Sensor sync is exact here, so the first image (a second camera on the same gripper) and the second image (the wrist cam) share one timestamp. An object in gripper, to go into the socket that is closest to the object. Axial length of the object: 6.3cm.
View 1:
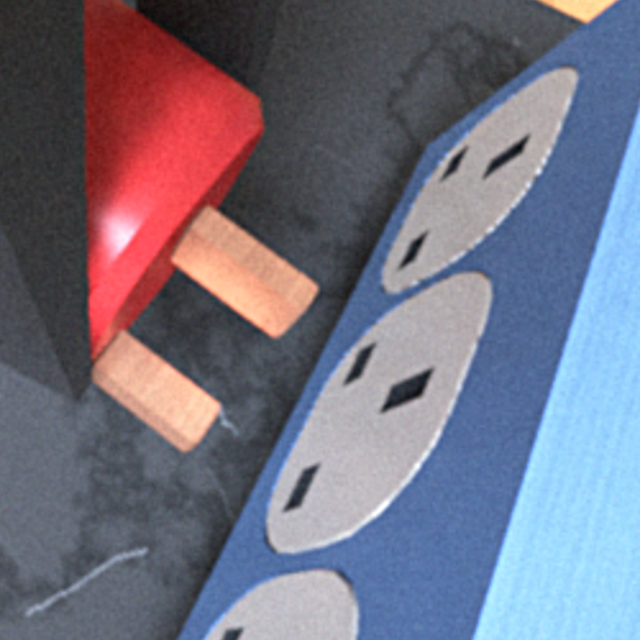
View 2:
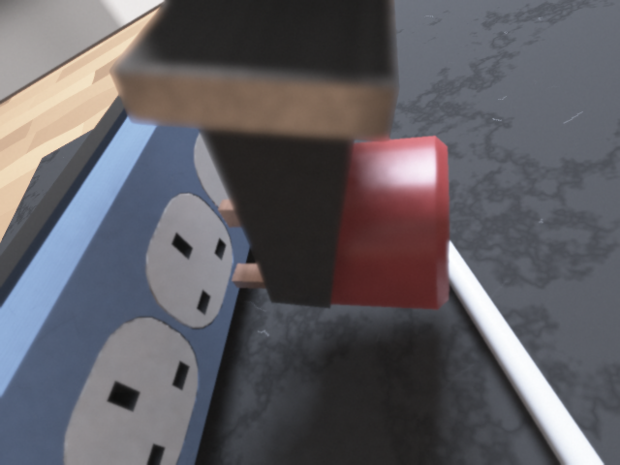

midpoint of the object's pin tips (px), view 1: [274, 340]
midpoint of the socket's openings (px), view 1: [371, 405]
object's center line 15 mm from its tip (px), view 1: [177, 267]
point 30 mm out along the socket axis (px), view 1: [191, 267]
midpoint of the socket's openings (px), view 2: [196, 259]
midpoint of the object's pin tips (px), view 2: [234, 229]
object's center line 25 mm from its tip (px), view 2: [310, 228]
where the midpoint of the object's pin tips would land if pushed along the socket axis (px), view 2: [190, 238]
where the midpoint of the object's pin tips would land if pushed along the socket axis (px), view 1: [384, 424]
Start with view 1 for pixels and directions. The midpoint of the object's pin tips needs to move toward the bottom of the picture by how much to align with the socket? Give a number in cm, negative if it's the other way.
-0.09
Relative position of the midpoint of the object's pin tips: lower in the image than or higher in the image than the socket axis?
lower
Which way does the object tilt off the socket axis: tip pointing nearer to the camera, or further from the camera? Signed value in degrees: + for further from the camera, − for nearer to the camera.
-9
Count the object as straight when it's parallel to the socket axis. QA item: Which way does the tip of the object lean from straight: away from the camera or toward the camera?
The tip leans 9° toward the camera.
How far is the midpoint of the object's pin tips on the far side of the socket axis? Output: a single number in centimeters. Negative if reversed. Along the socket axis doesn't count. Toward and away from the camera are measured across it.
-0.72
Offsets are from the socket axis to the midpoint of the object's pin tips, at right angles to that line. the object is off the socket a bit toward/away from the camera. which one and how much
toward, 7.2 mm
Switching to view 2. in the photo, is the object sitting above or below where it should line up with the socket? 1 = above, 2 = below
1
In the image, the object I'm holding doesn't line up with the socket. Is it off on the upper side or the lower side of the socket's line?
upper
